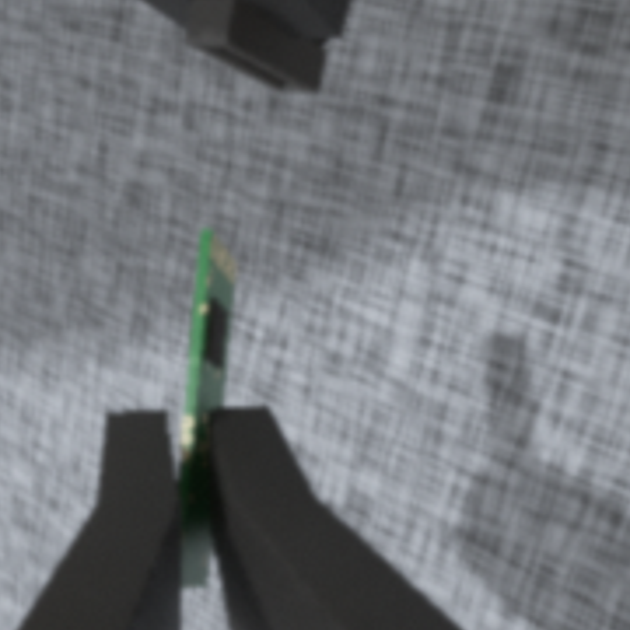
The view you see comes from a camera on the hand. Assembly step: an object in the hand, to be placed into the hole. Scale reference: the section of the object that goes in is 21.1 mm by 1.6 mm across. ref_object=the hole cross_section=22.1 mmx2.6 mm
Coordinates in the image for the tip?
(220, 246)
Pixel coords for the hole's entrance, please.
(254, 70)
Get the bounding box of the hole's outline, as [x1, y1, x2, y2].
[207, 48, 297, 89]
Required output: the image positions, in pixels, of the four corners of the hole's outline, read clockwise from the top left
(207, 49), (221, 48), (297, 89), (283, 89)
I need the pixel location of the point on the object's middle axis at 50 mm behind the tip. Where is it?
(191, 564)
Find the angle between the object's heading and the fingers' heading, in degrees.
59°
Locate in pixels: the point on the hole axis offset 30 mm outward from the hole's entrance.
(216, 258)
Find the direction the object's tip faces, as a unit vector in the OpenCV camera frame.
[0.10, -0.99, 0.12]
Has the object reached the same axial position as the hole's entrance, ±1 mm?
No
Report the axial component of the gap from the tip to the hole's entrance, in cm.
2.80 cm
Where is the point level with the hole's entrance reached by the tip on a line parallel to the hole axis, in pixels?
(255, 70)
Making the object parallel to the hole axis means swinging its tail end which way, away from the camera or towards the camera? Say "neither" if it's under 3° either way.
Away
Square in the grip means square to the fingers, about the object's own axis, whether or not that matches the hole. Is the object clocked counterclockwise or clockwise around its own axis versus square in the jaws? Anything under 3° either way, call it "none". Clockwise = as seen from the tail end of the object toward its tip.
Counterclockwise
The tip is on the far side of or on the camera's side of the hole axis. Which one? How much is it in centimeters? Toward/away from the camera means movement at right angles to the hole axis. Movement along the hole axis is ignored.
Unclear from this view: probably between 0.50 cm to the camera's side and 0.60 cm to the far side. A closer look or another angle would help.
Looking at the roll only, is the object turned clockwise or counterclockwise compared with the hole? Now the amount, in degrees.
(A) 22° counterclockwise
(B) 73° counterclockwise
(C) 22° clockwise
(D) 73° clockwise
C
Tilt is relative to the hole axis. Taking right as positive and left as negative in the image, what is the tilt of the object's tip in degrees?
-6°
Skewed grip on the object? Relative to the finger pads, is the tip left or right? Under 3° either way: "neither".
Right
